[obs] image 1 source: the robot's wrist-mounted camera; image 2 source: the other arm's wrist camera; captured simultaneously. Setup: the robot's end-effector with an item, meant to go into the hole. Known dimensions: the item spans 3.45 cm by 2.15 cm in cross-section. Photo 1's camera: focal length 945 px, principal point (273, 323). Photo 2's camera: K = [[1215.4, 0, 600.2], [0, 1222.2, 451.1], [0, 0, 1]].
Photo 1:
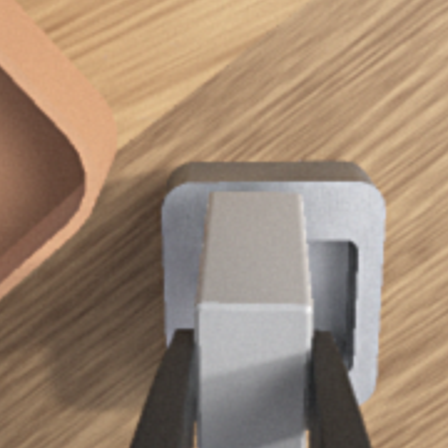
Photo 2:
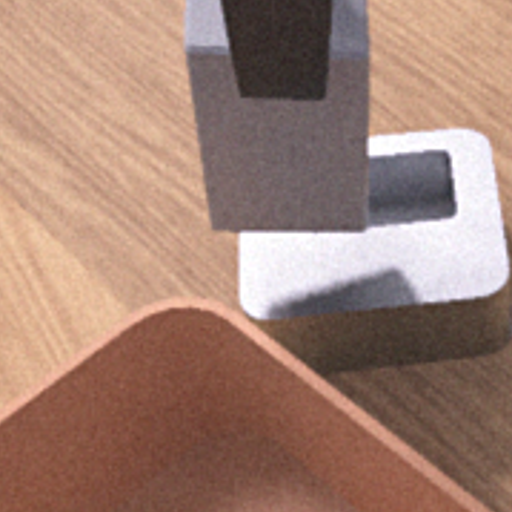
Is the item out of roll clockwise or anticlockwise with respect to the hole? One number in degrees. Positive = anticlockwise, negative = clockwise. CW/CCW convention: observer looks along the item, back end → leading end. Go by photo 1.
-1

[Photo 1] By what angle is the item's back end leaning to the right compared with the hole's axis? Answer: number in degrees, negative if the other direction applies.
-5

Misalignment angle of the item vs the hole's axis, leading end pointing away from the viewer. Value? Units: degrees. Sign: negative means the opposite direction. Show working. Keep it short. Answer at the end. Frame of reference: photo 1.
If it were straight, the item would be seen about 18° from end-on
It's seen about 27° from end-on
Its back end leans 27 - 18 = 9° away from the viewer, so its leading end points toward the viewer
Answer: -9

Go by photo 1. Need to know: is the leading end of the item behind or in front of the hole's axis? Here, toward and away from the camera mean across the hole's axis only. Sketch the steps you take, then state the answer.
Photo 1: leading end at (254, 257), hole at (309, 309)
Photo 2: leading end at (289, 198), hole at (379, 190)
Let g be the gap along the axis, d the offset away from photo 1's camera, and s the offset to the right in photo 1
s ≈ -10.6 mm
In photo 1 it looks -15.2 mm out along the axis: 0.38 g + 0.92 d + 0.05 s = -15.2
In photo 2 it looks 1.3 mm out along the axis: 0.71 g + 0.09 d + 0.7 s = 1.3
Solving: g = 15.1 mm, d = -22.2 mm
Answer: In front

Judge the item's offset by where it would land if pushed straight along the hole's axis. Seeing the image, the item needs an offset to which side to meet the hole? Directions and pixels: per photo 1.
The right

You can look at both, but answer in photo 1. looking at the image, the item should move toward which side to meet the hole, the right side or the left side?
the right side
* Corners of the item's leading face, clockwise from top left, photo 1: (212, 193), (298, 194), (293, 317), (213, 316)
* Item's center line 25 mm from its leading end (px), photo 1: (253, 311)
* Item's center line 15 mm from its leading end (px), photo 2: (286, 152)
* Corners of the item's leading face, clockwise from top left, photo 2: (216, 165), (359, 168), (363, 232), (215, 231)
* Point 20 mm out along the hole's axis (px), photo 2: (367, 128)
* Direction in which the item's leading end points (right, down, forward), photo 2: [-0.17, 0.50, 0.85]
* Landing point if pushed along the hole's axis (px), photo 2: (302, 243)
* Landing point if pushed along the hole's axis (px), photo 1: (251, 239)
